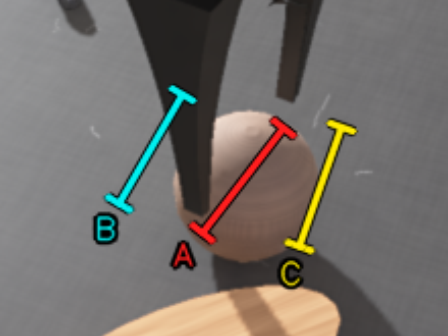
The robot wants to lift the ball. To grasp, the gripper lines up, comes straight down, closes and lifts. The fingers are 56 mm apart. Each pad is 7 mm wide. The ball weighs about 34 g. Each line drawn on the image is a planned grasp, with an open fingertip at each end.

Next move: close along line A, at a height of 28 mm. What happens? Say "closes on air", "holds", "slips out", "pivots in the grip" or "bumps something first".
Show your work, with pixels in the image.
Open fingertips: (202, 232) and (283, 128)
Way in: clear.
The fingers overlap it by 20 mm from their tips.
Width at the pads: 46 mm
Once gripped, the pads press on it about 10° from head-on.
Weight: about 34 g
Center of mass: (246, 187), 1 mm horizontally from the middle of where it's gripped
The pads can hold that.
Answer: holds
